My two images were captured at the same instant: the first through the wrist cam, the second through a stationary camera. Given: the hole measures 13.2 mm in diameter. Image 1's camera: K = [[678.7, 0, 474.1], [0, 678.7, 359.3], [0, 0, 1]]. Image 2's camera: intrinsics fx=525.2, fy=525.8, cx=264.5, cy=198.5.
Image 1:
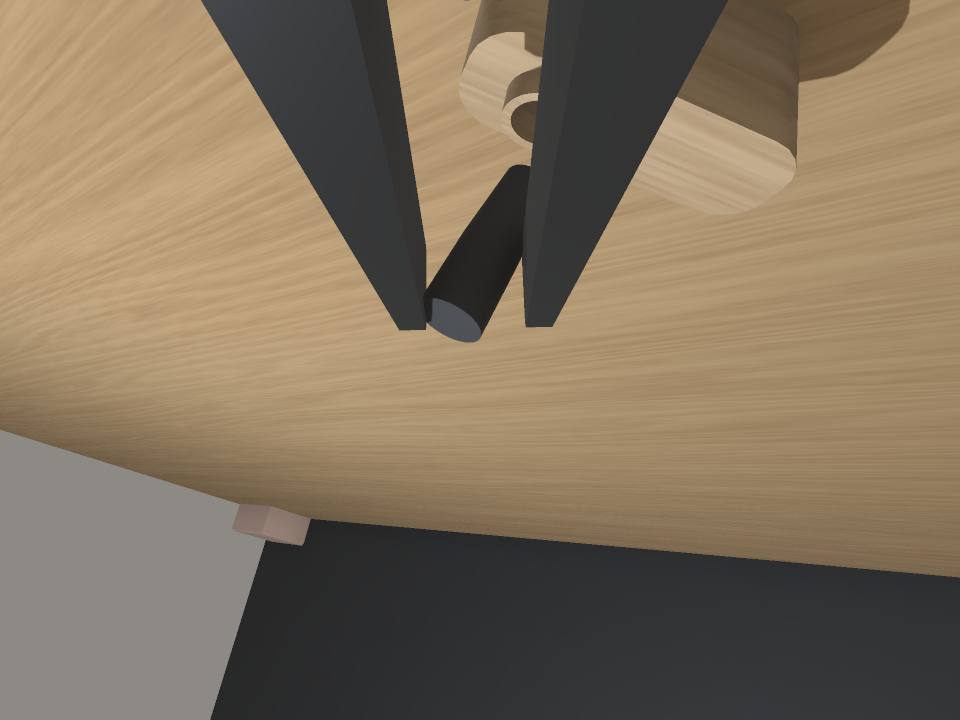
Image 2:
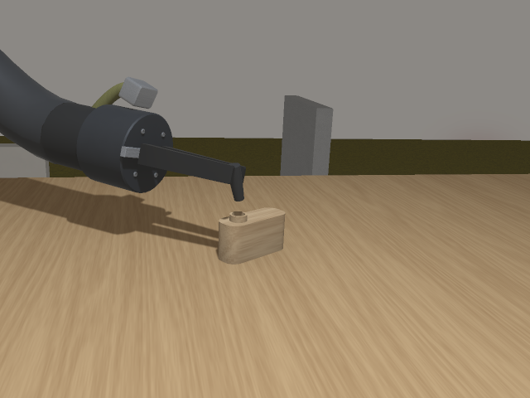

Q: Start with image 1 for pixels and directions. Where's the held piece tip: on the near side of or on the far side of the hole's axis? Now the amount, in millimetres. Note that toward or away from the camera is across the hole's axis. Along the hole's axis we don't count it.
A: 0.4 mm to the far side
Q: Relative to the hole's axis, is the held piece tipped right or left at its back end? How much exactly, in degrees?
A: 15° left
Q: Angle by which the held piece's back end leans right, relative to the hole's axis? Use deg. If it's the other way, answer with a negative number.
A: -15
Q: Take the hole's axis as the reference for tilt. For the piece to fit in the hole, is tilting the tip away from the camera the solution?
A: No
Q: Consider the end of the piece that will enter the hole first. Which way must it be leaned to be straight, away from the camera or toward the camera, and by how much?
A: Toward the camera, 4°
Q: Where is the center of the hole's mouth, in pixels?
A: (541, 123)
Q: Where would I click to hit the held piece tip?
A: (528, 183)
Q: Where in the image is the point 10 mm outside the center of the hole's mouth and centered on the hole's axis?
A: (533, 161)
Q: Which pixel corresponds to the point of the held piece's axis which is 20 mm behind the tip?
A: (486, 255)
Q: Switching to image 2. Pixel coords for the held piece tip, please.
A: (239, 199)
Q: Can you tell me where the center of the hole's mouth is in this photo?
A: (238, 214)
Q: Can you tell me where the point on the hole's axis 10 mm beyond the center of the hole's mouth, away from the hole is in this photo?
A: (238, 204)
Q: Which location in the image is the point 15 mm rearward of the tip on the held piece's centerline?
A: (236, 185)
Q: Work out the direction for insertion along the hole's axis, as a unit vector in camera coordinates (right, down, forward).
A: [-0.04, 0.96, 0.28]
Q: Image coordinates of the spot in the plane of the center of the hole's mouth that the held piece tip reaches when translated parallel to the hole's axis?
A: (238, 214)
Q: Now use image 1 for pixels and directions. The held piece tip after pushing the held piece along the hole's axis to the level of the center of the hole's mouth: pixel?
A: (540, 125)
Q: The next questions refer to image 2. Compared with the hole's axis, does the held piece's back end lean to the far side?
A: No
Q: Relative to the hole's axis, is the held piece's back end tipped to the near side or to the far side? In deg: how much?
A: 11° to the near side
